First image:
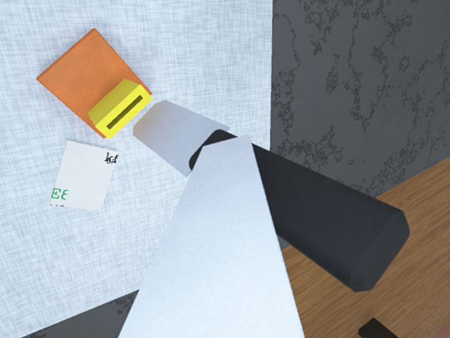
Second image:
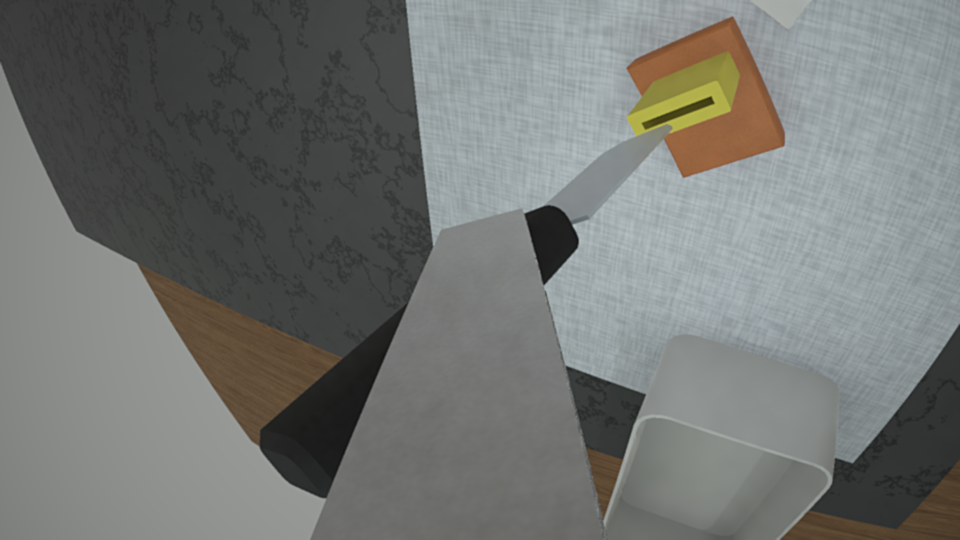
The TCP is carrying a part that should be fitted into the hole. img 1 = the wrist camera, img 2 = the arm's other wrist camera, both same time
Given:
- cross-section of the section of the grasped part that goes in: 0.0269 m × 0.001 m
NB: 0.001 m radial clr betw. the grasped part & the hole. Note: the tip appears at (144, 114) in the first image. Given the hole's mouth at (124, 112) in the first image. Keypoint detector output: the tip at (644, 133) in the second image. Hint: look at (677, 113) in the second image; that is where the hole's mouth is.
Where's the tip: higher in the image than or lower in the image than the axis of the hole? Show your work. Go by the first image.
Tip at (144, 114), hole at (124, 112)
Gap along the axis ≈ 21.0 mm
Pushed straight in, it lands at (135, 108)
Its miss has a component of 2.4 px up in the image
Scale that way ≈ 1.6 px/mm
Offset = 2.4 / 1.6 = 1.5 mm
Answer: Higher

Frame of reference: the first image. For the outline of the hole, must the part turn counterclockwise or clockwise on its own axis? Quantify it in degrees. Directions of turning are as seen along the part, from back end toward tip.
Clockwise, 2°

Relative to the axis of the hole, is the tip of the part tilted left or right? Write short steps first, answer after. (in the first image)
Tip at (144, 114)
50 mm back along its center line: (185, 138)
If it were straight, that would be at (175, 136)
The difference has a component of 10.2 px right
At about 2.13 px/mm, that's 10.2 / 2.13 = 4.8 mm
Its back end leans asin(4.8 / 50) = 6° that way, so its tip points left
Answer: Left

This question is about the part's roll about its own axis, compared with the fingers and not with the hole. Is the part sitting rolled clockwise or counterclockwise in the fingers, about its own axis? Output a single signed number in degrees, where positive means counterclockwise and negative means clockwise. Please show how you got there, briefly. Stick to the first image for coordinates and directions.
Across its tip, its midline runs from (134, 125) to (155, 104)
Square in the fingers, that would run from (131, 121) to (157, 108)
So it's rolled about 20° counterclockwise
Answer: +20

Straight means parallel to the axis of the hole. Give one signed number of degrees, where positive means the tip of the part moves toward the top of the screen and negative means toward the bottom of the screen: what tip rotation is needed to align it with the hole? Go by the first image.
-2

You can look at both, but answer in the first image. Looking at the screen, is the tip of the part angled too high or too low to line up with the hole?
Too high

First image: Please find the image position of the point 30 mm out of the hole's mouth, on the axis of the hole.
(136, 122)

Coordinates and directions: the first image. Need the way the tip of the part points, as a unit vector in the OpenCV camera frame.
[-0.57, -0.35, 0.74]

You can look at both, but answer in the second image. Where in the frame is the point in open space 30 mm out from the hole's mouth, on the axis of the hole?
(659, 146)

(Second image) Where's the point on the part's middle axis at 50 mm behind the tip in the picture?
(579, 196)

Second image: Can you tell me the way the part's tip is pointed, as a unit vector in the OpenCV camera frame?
[0.57, -0.52, 0.64]

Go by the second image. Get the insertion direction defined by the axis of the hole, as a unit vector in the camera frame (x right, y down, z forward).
[0.49, -0.58, 0.65]

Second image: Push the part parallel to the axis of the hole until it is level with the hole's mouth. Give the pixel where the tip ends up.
(658, 111)

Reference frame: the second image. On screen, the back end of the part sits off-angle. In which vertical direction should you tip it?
Down

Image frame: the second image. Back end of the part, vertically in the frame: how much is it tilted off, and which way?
2°, up
